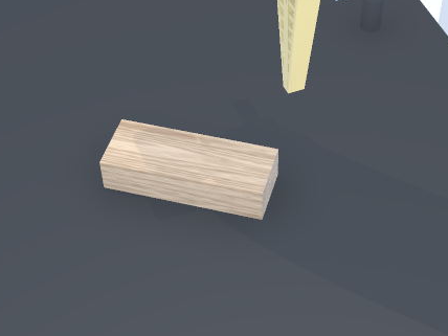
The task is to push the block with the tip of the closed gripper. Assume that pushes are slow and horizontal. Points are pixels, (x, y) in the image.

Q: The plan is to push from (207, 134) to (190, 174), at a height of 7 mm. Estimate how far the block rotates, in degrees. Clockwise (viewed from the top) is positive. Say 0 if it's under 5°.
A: 0

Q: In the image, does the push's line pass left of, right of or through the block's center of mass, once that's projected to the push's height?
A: Through it

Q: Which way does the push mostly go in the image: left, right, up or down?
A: down
